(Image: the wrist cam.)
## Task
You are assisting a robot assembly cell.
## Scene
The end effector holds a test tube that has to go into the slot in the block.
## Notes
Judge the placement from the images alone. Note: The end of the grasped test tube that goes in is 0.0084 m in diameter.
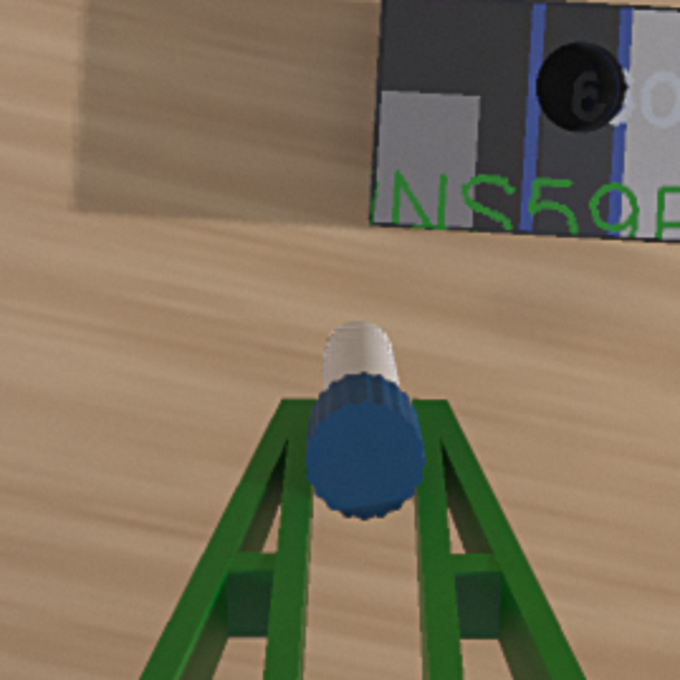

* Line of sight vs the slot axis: 8°
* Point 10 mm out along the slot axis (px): (593, 86)
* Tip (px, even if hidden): (358, 353)
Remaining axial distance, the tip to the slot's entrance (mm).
Can't tell exactly from nearly end-on: roughly 6 to 26 mm. A look from the side would settle it.
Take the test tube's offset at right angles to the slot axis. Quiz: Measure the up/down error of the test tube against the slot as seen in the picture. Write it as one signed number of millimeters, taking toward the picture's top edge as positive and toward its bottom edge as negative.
-33 mm
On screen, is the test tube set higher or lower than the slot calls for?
lower
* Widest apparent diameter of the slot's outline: 91 px
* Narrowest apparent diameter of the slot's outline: 90 px
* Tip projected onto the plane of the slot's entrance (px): (358, 340)
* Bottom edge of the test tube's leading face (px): (358, 384)
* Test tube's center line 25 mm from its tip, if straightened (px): (357, 394)
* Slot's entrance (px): (581, 87)
